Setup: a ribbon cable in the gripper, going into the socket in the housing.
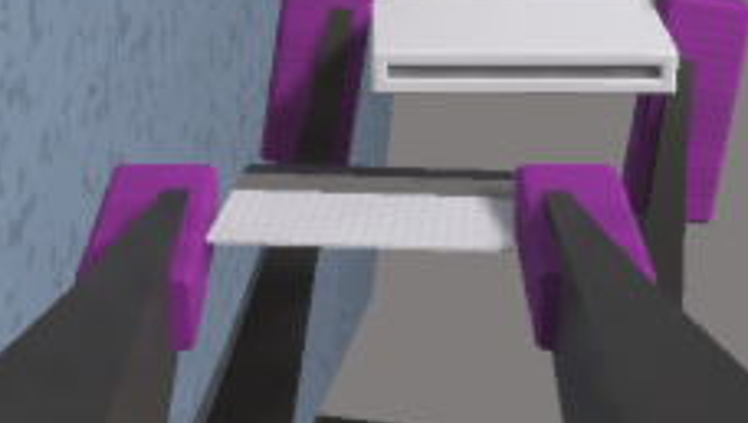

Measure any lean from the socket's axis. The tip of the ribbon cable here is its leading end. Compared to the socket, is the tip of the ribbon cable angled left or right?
Right.
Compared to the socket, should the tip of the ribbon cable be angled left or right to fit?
Left.
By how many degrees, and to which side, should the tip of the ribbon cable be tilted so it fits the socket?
4° to the left
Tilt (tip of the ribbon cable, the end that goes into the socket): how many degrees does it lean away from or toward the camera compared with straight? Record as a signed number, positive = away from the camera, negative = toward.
7°
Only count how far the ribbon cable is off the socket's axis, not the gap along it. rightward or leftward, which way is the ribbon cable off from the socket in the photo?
leftward
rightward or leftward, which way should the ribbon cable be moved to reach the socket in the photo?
rightward
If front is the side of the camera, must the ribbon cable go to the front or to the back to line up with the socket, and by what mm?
To the front, 7.2 mm.
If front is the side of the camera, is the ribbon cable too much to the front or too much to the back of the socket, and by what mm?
Too much to the back, 7.2 mm.
